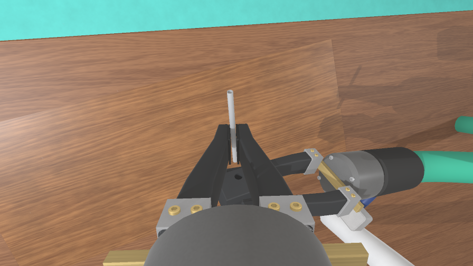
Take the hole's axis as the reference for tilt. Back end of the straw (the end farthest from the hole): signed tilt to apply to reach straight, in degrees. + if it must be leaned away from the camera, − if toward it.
7°
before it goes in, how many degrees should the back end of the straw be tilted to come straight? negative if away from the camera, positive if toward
-7°
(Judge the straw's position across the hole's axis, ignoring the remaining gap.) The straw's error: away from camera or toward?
Away from the camera.
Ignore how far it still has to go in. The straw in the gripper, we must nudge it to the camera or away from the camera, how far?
To the camera, 8.8 mm.
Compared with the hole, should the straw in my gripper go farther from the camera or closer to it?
It should go closer to the camera.
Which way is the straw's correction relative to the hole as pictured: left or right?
Right
